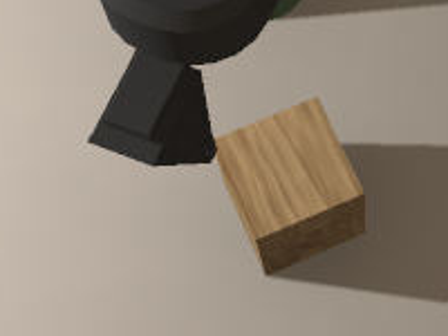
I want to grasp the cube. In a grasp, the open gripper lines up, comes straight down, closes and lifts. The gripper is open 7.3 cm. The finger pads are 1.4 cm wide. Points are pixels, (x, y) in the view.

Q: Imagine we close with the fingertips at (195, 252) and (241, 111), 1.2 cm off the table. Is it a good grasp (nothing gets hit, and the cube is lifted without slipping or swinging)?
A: No.
